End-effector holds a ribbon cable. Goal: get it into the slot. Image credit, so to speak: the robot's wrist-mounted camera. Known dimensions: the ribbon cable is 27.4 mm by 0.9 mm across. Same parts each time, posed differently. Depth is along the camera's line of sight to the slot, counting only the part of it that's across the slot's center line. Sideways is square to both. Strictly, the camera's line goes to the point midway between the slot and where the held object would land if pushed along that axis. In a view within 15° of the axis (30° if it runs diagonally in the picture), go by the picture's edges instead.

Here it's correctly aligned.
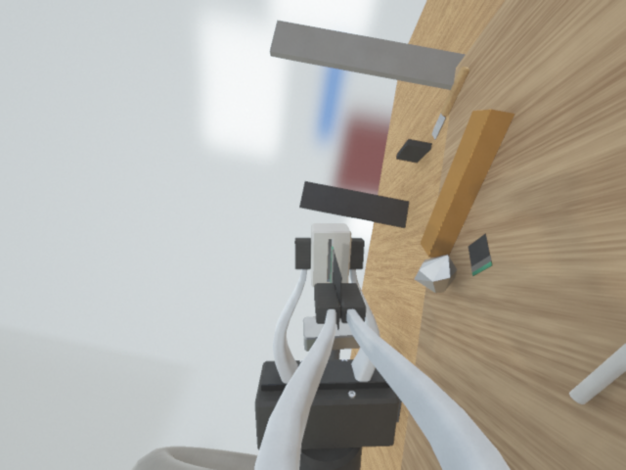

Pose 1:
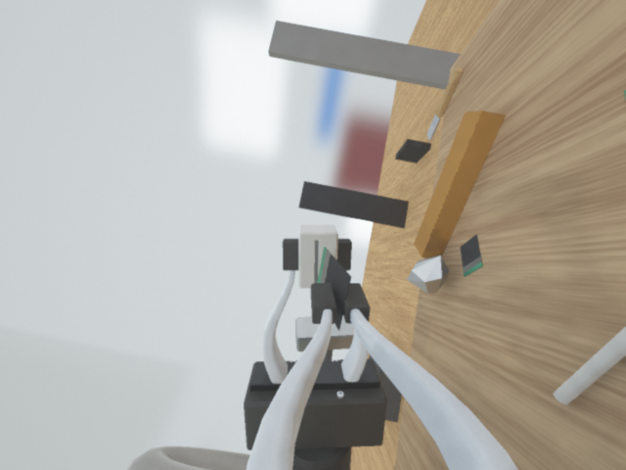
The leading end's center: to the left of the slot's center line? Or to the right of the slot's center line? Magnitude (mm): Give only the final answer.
right, 2 mm
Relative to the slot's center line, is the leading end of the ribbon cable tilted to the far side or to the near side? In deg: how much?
near side, 2.2 degrees
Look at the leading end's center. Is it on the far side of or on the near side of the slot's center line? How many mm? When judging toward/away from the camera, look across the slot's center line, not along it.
near side, 1 mm
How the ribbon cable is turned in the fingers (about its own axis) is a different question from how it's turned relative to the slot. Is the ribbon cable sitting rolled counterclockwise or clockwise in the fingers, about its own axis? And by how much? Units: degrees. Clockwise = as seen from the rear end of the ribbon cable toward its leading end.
clockwise, 8.5 degrees
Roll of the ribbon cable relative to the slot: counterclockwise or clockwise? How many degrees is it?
clockwise, 8.5 degrees
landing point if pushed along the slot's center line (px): [319, 260]
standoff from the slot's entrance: 12 mm

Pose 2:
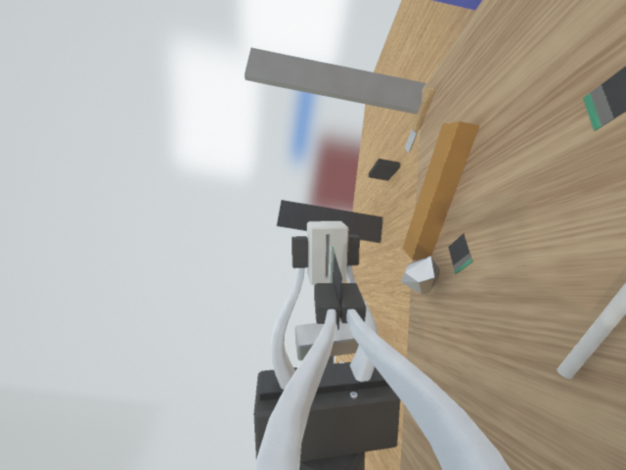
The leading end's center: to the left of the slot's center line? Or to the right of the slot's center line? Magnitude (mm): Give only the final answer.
left, 1 mm
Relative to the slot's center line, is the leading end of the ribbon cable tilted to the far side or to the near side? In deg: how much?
near side, 1.2 degrees
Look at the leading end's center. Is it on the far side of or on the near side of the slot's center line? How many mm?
far side, 2 mm
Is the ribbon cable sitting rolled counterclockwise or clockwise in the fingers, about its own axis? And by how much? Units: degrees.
0.0 degrees
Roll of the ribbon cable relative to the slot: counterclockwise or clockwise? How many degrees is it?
0.0 degrees
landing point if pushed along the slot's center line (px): [327, 260]
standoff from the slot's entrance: 13 mm

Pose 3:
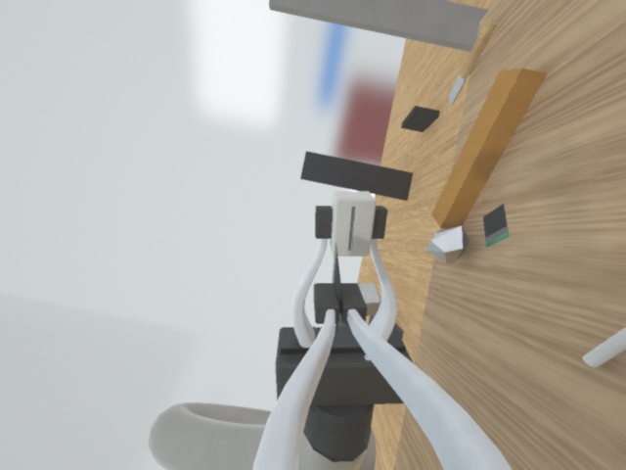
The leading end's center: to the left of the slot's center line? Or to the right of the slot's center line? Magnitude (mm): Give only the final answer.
left, 15 mm
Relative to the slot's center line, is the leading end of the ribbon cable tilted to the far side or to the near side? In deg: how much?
near side, 4.7 degrees
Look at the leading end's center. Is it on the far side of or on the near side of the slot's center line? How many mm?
far side, 9 mm
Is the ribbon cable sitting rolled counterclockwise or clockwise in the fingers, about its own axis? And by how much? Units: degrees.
counterclockwise, 0.1 degrees
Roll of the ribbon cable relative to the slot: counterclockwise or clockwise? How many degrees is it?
0.0 degrees
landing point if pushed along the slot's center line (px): [331, 249]
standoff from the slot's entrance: 15 mm

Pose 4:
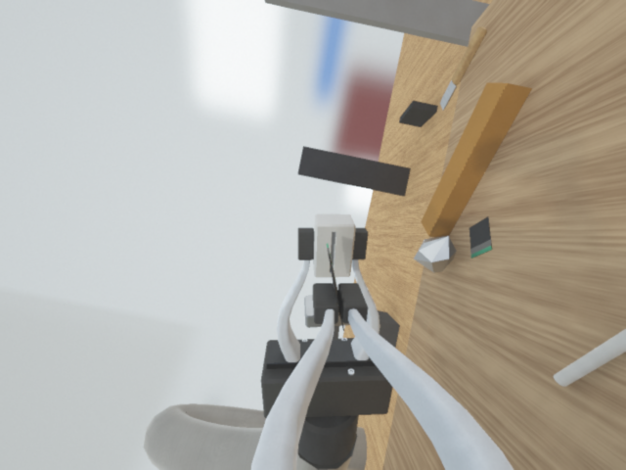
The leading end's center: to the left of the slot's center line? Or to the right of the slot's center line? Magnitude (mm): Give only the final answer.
left, 2 mm
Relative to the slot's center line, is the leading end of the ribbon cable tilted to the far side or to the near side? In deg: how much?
near side, 3.3 degrees
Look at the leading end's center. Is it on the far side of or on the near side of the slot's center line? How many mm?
near side, 1 mm
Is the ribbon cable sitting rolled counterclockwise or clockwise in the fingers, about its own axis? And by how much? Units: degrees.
counterclockwise, 13.3 degrees
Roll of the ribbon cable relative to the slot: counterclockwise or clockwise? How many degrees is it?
counterclockwise, 13.3 degrees
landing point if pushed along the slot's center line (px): [329, 251]
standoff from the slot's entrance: 13 mm

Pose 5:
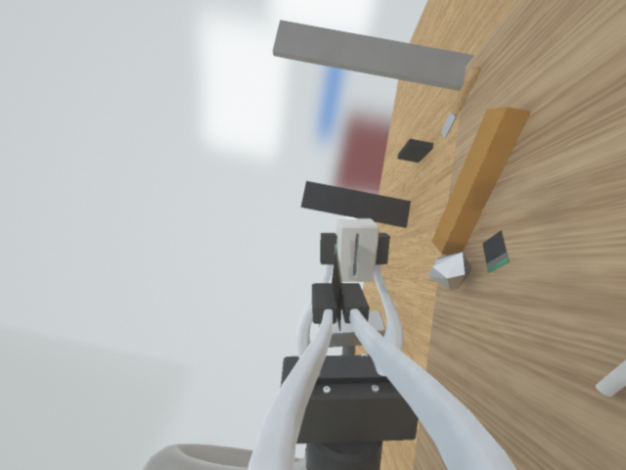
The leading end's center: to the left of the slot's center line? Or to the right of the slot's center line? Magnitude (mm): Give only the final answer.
left, 11 mm
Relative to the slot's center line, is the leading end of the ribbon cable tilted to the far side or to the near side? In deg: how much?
near side, 2.9 degrees
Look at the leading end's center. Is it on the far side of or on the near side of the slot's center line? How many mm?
near side, 5 mm
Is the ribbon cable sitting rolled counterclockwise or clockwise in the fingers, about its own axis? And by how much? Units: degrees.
counterclockwise, 11.0 degrees
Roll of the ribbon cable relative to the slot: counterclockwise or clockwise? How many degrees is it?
counterclockwise, 10.4 degrees
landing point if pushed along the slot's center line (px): [336, 256]
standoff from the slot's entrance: 13 mm

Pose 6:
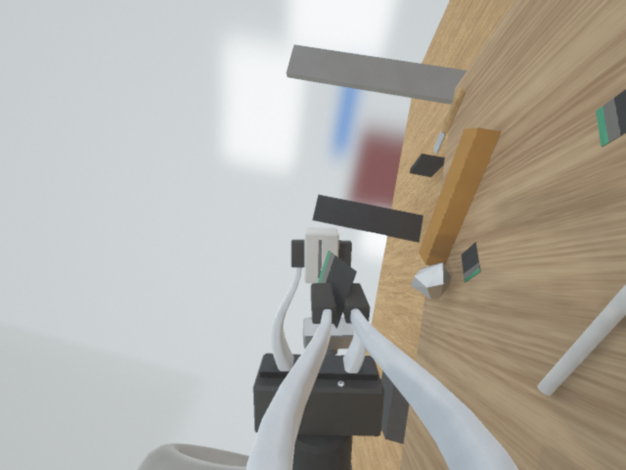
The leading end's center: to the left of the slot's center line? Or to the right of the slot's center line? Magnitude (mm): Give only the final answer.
right, 1 mm
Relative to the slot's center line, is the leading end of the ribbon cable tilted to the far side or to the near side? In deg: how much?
far side, 3.8 degrees
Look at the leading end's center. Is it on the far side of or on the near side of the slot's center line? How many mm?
near side, 5 mm
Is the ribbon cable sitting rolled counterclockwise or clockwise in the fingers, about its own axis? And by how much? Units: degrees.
clockwise, 17.9 degrees
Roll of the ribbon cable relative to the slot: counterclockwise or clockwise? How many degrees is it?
clockwise, 18.3 degrees
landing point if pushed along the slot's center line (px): [320, 253]
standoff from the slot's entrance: 32 mm

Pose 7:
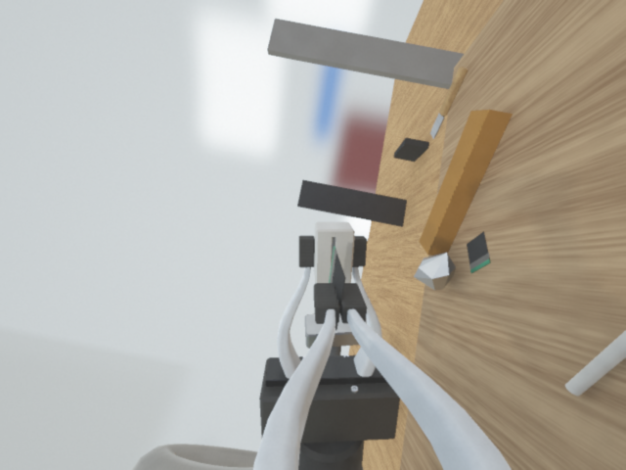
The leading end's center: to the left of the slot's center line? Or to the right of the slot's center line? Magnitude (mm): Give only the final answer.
left, 3 mm
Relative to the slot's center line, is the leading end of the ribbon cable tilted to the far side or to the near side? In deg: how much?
0.0 degrees
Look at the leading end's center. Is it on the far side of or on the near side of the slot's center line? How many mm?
near side, 1 mm
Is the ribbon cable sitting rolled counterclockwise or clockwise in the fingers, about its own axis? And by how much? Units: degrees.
clockwise, 5.1 degrees
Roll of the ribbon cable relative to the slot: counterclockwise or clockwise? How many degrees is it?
clockwise, 5.1 degrees
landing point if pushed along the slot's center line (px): [328, 258]
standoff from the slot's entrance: 13 mm
